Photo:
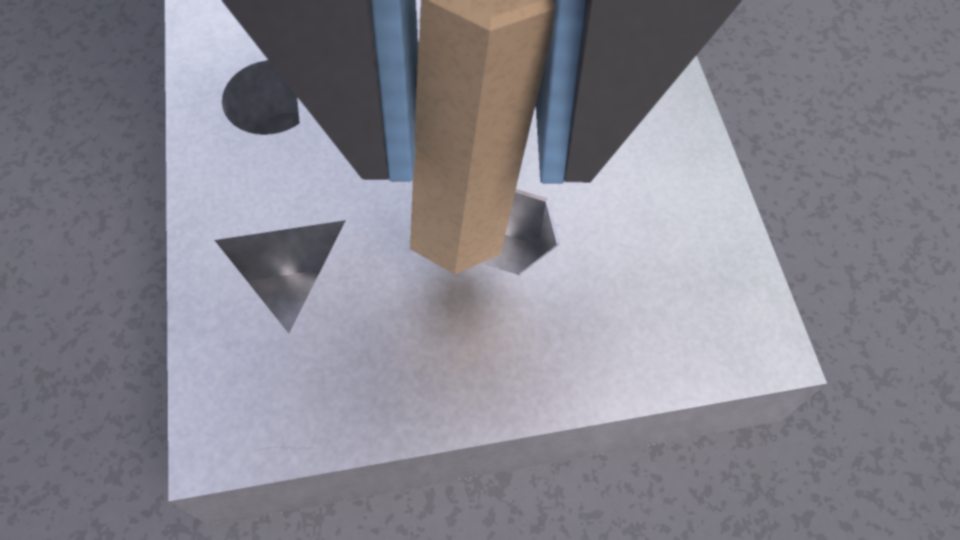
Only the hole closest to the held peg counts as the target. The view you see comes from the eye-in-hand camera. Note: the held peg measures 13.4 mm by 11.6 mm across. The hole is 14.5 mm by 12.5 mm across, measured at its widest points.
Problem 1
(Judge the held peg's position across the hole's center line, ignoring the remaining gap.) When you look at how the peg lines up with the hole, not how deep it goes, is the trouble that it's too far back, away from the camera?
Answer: No
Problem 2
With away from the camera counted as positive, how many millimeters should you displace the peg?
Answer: 5.8 mm
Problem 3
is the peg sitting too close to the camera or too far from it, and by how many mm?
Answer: too close to the camera, 5.8 mm
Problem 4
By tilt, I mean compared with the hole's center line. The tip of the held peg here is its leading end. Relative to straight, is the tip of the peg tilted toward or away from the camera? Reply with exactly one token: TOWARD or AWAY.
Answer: TOWARD
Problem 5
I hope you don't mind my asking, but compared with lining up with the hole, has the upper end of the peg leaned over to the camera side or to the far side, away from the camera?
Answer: Far side
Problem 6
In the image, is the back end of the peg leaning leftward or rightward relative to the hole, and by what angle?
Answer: Rightward, 5°
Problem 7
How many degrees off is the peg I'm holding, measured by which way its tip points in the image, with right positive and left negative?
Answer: -5°
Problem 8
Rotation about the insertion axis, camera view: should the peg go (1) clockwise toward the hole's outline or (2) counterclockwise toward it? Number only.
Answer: 2
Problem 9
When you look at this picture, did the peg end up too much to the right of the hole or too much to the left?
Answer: left
